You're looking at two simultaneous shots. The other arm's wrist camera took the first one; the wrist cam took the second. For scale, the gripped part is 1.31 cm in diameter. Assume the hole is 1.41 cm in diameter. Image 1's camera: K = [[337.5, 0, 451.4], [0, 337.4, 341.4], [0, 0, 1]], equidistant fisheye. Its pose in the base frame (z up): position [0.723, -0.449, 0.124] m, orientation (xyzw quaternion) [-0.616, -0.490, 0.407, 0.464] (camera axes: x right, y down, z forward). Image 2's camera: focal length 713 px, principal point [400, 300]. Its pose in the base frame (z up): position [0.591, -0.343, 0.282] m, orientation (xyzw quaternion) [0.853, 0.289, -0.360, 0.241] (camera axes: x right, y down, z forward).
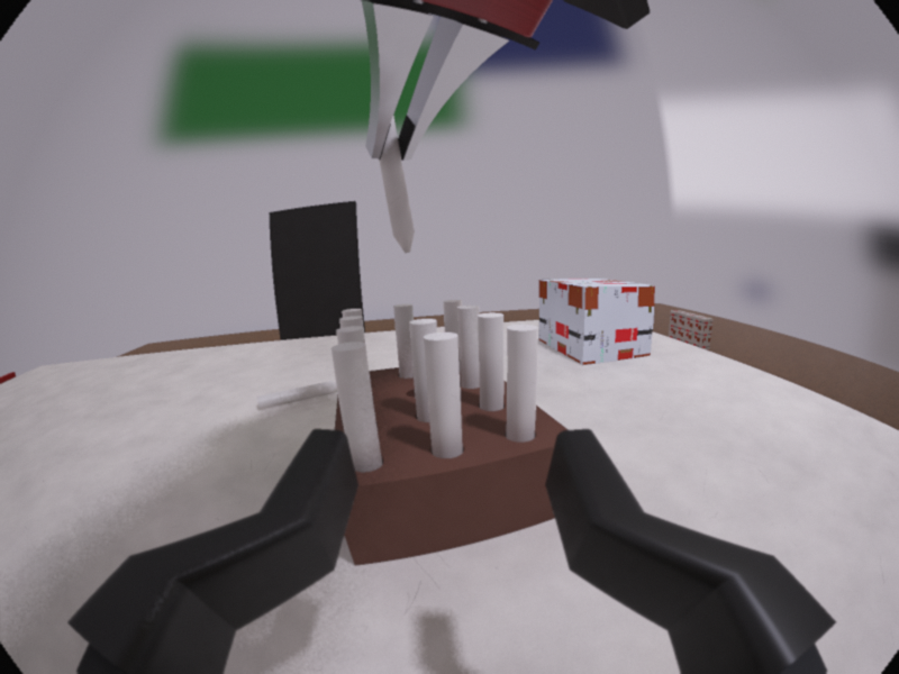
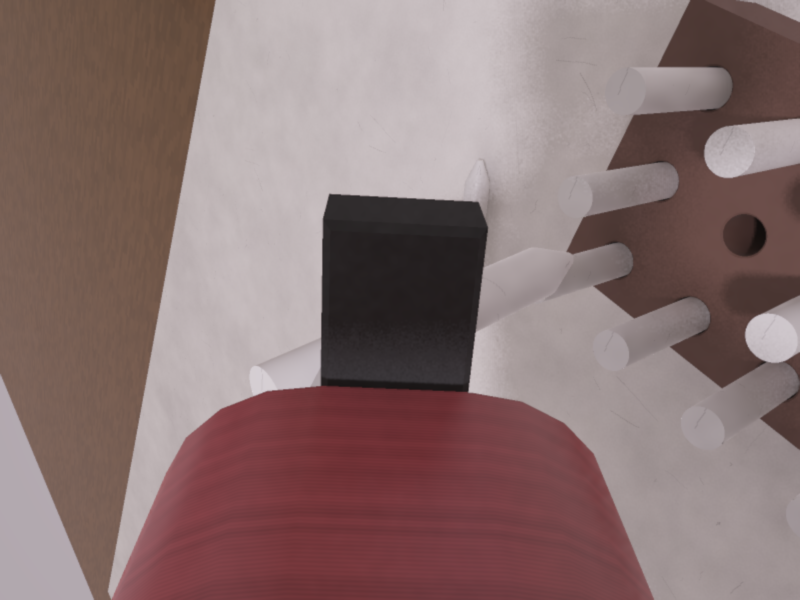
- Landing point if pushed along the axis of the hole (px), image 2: [721, 216]
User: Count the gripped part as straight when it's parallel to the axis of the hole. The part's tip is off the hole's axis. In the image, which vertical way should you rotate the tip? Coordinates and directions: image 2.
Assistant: Down
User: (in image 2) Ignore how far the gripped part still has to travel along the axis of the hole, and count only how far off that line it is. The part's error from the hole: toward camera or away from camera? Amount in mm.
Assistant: Away from camera, 5.0 mm.
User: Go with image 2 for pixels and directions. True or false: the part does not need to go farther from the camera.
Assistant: True
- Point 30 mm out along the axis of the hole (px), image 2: [698, 250]
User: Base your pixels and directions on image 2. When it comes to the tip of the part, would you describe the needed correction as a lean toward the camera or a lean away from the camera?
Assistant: Away
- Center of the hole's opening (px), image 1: [417, 392]
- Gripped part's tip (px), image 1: [407, 252]
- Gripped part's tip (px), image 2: [568, 258]
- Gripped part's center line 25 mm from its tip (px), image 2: [502, 288]
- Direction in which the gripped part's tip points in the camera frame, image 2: [0.77, -0.33, 0.55]
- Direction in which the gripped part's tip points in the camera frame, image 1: [0.17, 0.94, 0.30]
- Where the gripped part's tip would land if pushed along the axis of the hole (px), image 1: [417, 386]
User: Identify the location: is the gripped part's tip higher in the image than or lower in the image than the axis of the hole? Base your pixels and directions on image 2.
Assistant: Higher
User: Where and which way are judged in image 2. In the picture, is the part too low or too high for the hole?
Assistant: It's too high in the picture.
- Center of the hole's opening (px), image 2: [743, 235]
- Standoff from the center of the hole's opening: 84.4 mm
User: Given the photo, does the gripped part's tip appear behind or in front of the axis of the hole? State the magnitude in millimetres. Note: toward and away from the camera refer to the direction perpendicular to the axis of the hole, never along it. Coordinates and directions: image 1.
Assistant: Behind, 9.6 mm
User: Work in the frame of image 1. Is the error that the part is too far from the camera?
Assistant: Yes
